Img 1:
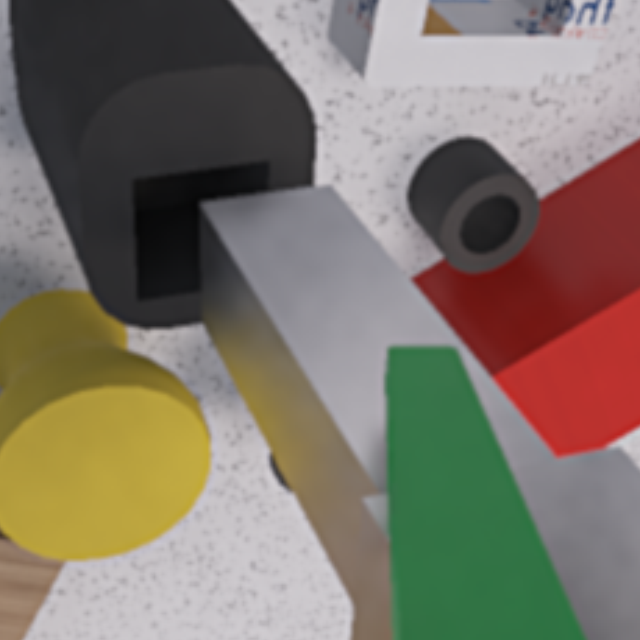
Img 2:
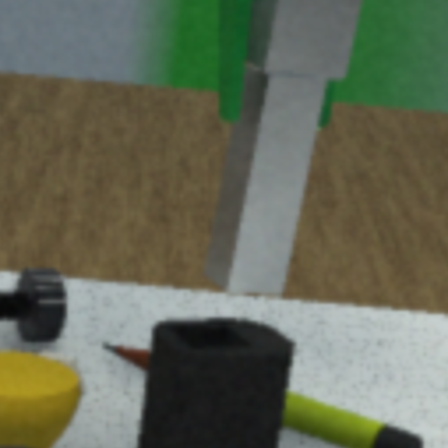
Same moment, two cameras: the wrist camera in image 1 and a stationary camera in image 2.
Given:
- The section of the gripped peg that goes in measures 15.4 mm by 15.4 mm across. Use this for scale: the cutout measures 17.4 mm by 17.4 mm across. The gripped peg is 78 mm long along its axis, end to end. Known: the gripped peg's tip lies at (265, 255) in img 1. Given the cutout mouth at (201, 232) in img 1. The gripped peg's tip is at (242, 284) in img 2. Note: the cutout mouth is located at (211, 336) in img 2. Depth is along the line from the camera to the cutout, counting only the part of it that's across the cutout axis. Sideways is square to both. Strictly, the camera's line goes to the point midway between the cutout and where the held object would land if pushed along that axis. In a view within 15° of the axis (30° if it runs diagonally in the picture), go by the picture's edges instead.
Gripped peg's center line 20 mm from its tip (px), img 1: (326, 347)
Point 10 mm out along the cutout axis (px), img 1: (225, 274)
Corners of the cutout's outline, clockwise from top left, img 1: (131, 178), (269, 159), (264, 281), (137, 301)
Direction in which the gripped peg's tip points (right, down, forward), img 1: [-0.29, -0.62, 0.73]
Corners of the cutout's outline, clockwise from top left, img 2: (167, 326), (228, 325), (255, 347), (193, 348)
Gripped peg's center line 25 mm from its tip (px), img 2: (261, 187)
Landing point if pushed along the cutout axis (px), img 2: (233, 340)
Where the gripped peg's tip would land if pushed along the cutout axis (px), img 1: (227, 192)
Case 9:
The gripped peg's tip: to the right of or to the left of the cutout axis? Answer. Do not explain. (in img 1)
Right
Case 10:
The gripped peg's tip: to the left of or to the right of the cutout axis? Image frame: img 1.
Right
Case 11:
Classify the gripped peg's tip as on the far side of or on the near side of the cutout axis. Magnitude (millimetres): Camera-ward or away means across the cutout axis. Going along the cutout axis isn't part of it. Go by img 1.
3 mm to the near side
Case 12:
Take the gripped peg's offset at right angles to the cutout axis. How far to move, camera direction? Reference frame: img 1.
3 mm away from the camera.
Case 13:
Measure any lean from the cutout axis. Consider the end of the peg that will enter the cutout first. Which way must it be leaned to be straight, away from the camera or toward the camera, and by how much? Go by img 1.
Toward the camera, 2.8°
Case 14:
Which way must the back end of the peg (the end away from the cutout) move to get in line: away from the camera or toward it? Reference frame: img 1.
Away from the camera
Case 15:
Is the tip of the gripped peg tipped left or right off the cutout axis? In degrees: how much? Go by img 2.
2.6 degrees left
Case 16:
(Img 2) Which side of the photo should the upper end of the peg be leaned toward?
The left.
